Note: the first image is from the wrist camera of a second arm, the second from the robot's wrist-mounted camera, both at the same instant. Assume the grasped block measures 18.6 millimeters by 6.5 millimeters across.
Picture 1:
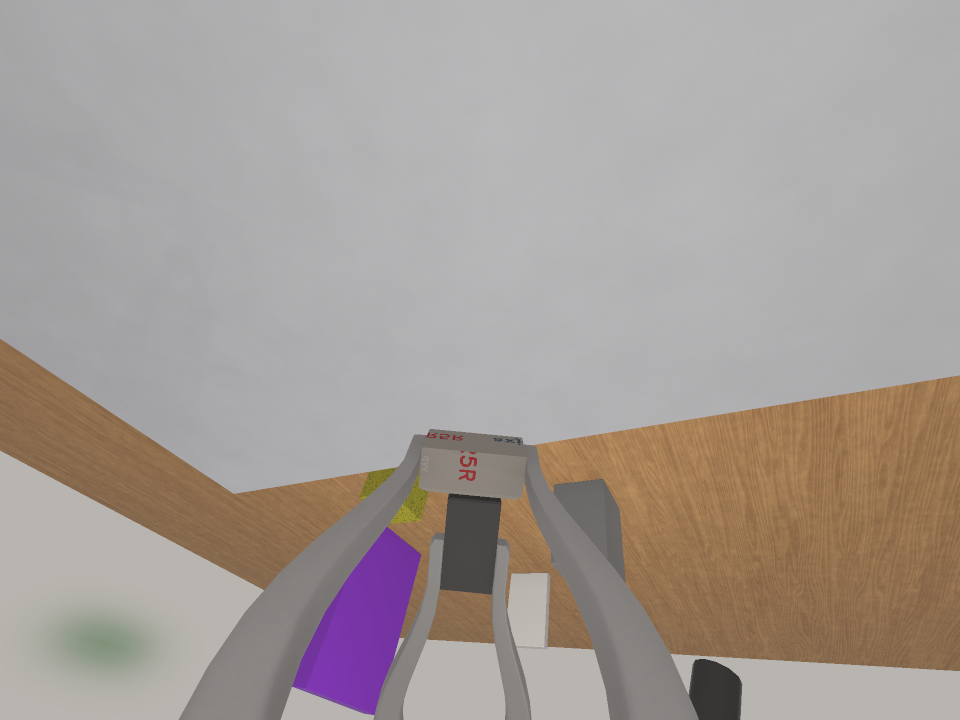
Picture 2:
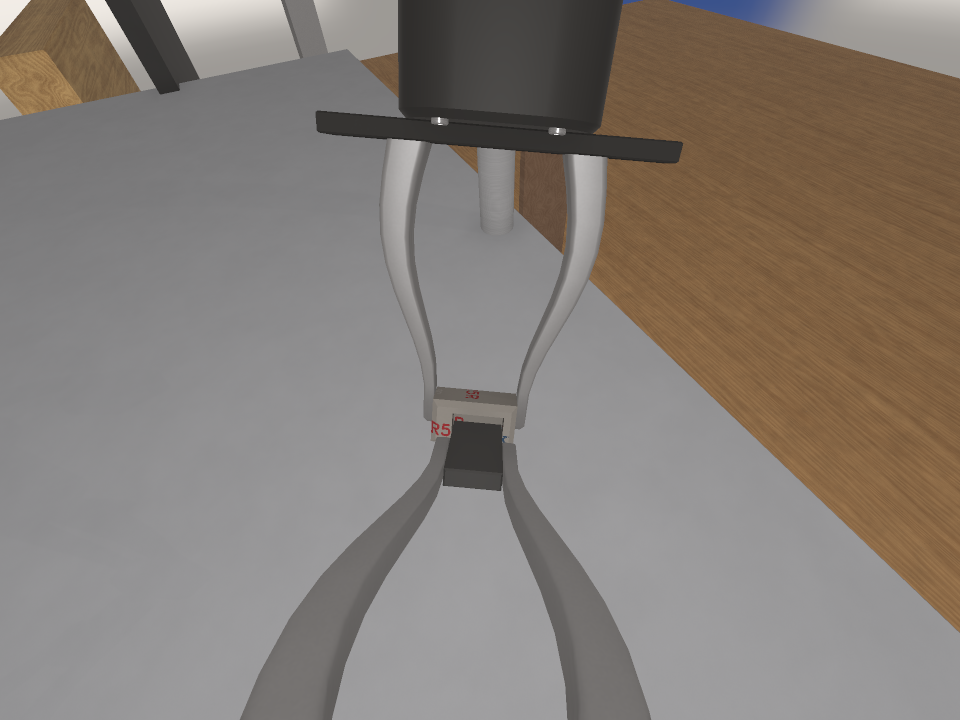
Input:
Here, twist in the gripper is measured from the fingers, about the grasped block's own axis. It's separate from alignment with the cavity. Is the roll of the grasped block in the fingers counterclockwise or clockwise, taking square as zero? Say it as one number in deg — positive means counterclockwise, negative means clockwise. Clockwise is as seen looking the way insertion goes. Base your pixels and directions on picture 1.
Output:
0
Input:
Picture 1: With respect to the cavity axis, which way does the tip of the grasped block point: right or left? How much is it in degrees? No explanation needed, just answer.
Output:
0°
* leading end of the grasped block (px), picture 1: (474, 496)
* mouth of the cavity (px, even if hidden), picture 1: (475, 486)
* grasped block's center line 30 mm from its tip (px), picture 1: (467, 573)
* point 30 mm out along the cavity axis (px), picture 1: (468, 564)
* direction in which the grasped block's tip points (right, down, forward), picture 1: [0.09, -0.98, -0.15]
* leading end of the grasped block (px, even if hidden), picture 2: (477, 429)
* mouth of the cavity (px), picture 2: (477, 425)
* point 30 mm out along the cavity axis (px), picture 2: (473, 465)
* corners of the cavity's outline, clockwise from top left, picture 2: (452, 413), (504, 418), (502, 437), (451, 432)
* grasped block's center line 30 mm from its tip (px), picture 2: (473, 471)
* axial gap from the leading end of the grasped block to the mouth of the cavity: 3 mm
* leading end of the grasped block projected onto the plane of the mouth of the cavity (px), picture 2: (477, 425)
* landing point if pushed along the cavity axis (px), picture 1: (475, 486)
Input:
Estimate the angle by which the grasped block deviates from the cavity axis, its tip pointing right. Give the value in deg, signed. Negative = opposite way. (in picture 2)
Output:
0
